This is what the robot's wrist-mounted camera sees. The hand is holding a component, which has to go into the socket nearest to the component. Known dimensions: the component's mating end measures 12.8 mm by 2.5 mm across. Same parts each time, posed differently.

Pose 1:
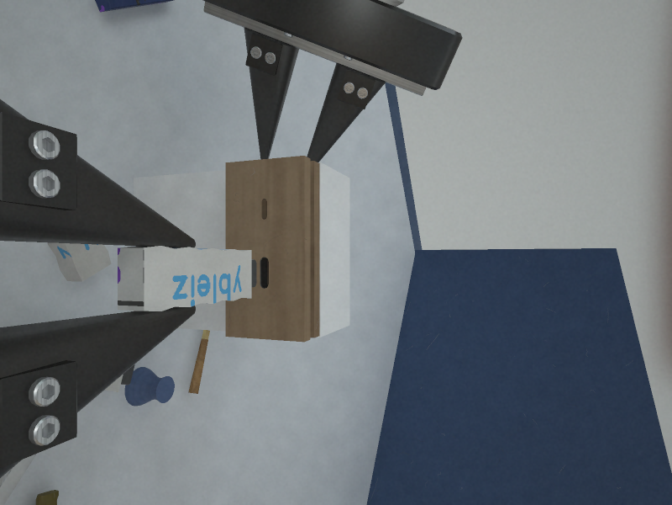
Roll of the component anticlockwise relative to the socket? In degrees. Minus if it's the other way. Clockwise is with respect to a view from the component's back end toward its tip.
0
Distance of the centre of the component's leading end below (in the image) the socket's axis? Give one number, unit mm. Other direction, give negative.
0.0
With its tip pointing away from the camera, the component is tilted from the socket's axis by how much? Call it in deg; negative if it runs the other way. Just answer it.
0
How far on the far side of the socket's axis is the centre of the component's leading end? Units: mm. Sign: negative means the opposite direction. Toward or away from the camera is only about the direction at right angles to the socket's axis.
0.0
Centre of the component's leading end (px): (254, 273)

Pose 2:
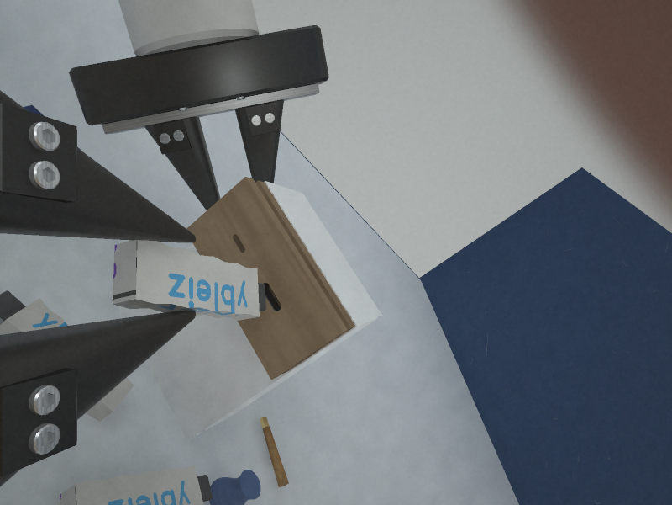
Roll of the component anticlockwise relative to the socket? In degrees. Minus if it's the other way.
-24
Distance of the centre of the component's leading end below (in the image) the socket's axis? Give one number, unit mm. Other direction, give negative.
-0.2
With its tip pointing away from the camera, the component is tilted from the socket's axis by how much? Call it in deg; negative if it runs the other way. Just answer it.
-5
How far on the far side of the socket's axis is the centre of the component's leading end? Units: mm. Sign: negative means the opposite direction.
0.7
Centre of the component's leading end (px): (263, 297)
